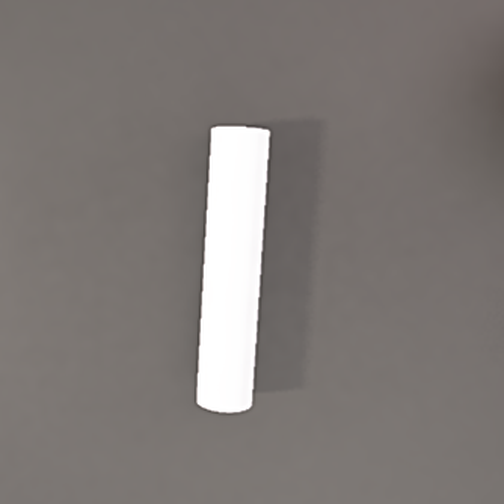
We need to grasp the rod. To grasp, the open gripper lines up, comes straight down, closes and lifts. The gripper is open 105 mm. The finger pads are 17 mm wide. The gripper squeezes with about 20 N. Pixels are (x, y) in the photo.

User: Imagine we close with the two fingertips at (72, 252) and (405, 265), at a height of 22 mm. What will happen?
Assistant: The fingers miss it, and close on air.
